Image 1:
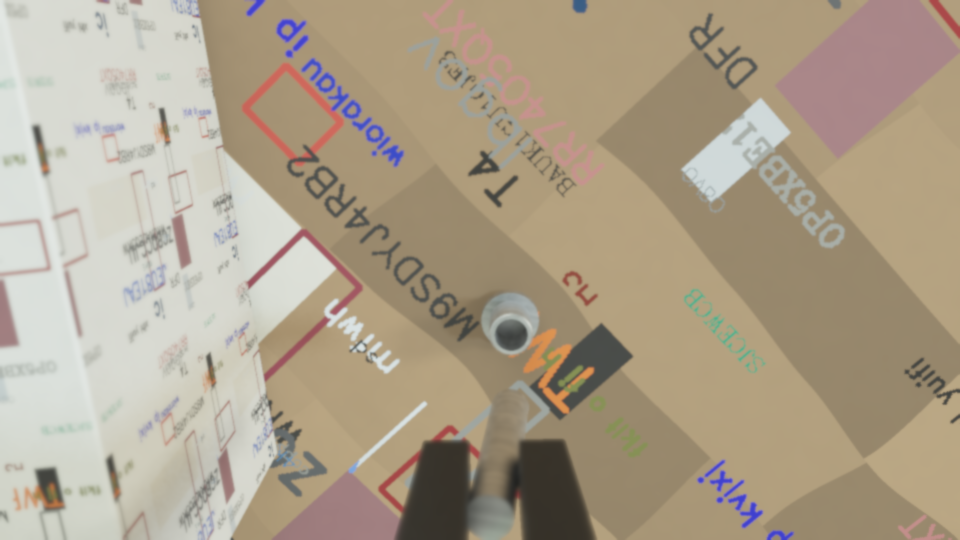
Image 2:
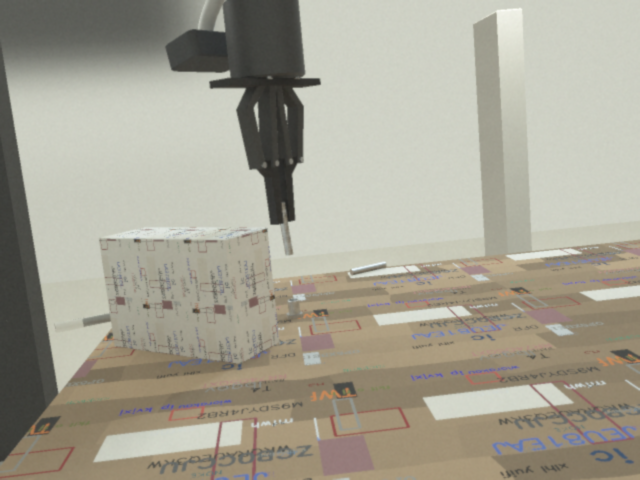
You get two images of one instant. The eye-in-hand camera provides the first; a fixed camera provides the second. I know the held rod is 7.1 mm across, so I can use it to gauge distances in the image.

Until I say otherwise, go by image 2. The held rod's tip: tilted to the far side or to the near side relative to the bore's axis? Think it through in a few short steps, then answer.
If it were straight, the held rod would be seen about 80° from end-on
It's seen about 77° from end-on
Its rear end leans 80 - 77 = 3° to the near side, so its tip points to the far side
So: far side

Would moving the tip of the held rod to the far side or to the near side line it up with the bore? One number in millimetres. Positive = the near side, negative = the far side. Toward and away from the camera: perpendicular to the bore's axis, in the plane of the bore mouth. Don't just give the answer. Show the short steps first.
Image 2: tip at x=289, y=254, bore at x=293, y=299
Image 1: tip at x=510, y=406, bore at x=511, y=335
Let g be the gap along the axis, d the offset away from image 2's camera, and s the offset to the right in image 2
s ≈ 0.7 mm
In image 2 it looks 39.1 mm out along the axis: 0.97 g + 0.24 d = 39.1
In image 1 it looks -1.3 mm across the axis (right is positive): 0.79 d + 0.61 s = -1.3
Solving: g = 40.9 mm, d = -2.2 mm
So: -2.2

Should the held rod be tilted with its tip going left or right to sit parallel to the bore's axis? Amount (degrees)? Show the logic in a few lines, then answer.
Tip at x=289, y=254
20 mm back along its center line: x=285, y=232
If it were straight, that would be at x=287, y=231
The difference has a component of 1.6 px left
At about 1.17 px/mm, that's 1.6 / 1.17 = 1.4 mm
Its rear end leans asin(1.4 / 20) = 4° that way, so its tip points right
So: left, 4°
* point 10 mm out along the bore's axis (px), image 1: x=512, y=347
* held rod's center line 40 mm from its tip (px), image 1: x=492, y=499
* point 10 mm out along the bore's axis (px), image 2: x=292, y=288
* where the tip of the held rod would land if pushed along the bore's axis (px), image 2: x=294, y=300
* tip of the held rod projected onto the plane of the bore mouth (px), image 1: x=506, y=343

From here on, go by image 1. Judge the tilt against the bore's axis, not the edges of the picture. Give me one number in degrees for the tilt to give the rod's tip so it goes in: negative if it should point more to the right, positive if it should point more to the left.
+5°

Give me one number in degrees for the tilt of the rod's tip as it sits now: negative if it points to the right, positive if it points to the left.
-5°
